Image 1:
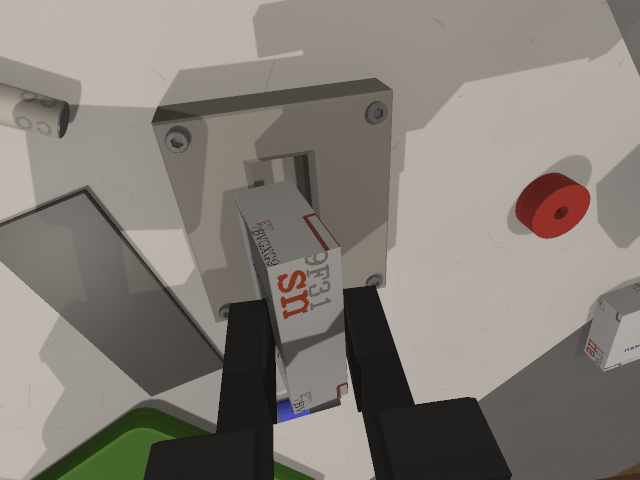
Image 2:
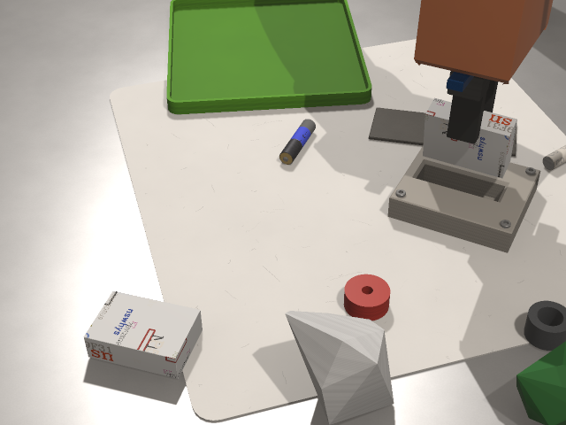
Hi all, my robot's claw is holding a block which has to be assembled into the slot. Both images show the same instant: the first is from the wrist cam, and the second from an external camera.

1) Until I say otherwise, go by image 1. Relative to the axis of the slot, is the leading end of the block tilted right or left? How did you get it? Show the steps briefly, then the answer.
Leading end at [275, 259]
30 mm back along its center line: [306, 324]
If it were straight, that would be at [289, 329]
The difference has a component of 17.3 px right
At about 3.9 px/mm, that's 17.3 / 3.9 = 4.4 mm
Its tail end leans asin(4.4 / 30) = 8° that way, so its leading end points left
Answer: Left

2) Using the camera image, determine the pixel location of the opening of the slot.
[290, 234]

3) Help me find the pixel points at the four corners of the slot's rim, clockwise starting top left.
[250, 165], [308, 156], [320, 287], [275, 296]

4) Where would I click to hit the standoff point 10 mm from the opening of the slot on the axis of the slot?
[294, 251]

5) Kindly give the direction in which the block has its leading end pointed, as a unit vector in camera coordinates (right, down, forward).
[-0.36, -0.52, 0.78]

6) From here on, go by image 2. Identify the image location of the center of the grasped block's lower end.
[466, 158]

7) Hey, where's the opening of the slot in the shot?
[460, 180]

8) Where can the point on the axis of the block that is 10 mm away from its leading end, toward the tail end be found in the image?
[467, 147]

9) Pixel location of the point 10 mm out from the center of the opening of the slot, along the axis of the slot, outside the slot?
[462, 167]

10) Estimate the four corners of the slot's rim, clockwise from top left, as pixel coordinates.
[425, 161], [505, 183], [497, 199], [416, 176]

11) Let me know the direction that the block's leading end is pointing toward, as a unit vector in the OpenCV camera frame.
[0.07, 0.67, 0.74]

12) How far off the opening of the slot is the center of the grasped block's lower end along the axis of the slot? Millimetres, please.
12.5 mm

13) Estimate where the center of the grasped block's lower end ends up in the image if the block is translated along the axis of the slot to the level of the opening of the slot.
[463, 174]

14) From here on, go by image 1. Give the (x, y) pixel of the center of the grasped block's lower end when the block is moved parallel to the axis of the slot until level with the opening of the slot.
[270, 238]

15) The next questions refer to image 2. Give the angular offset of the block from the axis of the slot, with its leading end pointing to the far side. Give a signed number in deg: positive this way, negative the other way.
8

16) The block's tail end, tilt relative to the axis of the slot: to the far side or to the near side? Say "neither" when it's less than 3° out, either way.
Near side
